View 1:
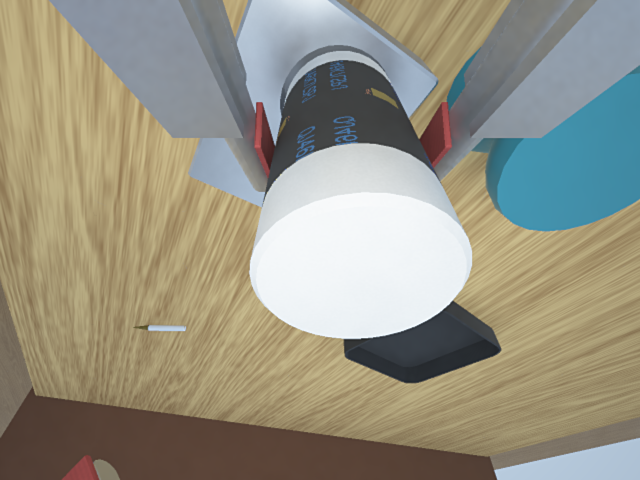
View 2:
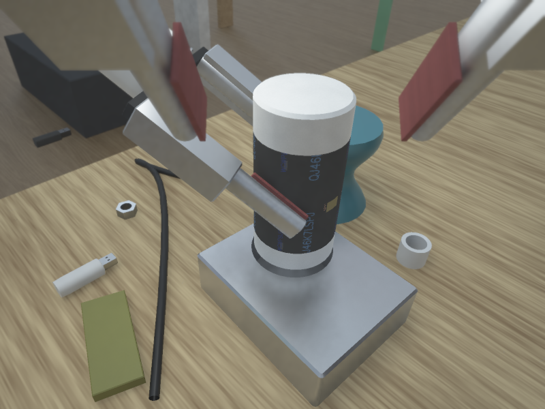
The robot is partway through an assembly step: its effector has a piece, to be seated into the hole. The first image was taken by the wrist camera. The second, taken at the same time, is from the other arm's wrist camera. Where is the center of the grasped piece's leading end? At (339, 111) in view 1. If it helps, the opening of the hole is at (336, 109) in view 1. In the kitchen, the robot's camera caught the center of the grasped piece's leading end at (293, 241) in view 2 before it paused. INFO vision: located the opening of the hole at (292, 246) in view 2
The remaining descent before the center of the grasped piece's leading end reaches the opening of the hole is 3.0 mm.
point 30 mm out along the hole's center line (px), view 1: (339, 134)
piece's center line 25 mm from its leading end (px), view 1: (341, 132)
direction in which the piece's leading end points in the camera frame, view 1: [0.00, -0.69, 0.72]
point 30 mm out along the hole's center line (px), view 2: (295, 215)
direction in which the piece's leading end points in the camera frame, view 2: [-0.02, 0.77, 0.63]
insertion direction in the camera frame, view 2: [-0.03, 0.78, 0.63]
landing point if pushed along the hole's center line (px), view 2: (292, 244)
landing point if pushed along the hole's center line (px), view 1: (339, 109)
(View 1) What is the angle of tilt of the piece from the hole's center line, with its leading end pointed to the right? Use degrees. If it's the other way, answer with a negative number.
0
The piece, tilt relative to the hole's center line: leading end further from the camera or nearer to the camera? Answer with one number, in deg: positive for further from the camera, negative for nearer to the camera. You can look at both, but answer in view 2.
0
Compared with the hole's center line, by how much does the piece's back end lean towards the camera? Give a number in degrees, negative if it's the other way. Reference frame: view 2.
0
